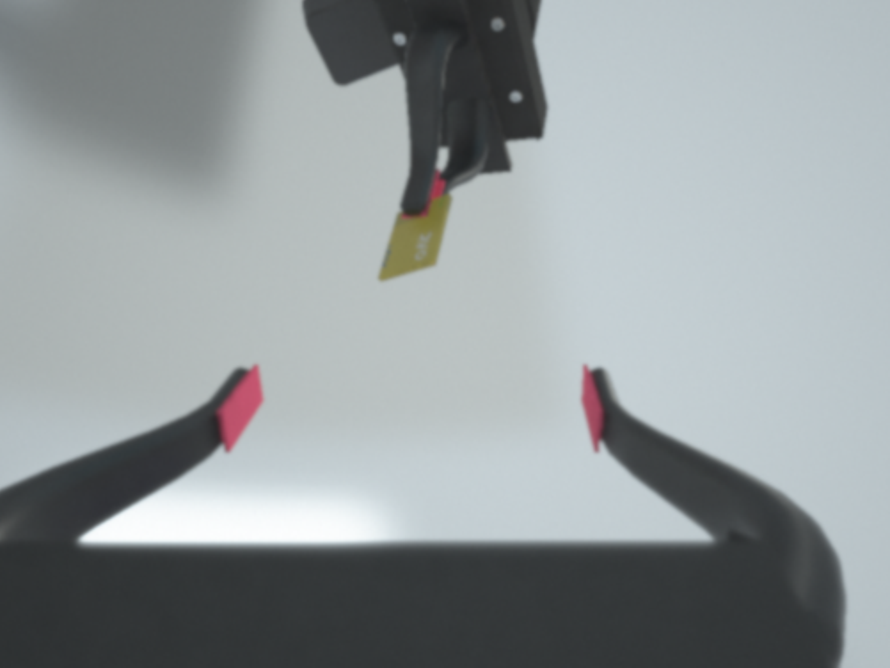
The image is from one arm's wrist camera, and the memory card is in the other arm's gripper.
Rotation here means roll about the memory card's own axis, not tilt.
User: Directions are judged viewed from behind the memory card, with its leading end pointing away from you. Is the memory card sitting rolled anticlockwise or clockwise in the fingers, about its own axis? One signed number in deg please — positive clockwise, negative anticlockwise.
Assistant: 17

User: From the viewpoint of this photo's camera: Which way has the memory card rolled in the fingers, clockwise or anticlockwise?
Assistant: Anticlockwise

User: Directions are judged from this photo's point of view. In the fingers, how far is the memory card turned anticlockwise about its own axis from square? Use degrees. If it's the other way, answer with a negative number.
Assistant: 17

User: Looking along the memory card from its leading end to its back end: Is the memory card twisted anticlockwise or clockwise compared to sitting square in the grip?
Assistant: Anticlockwise
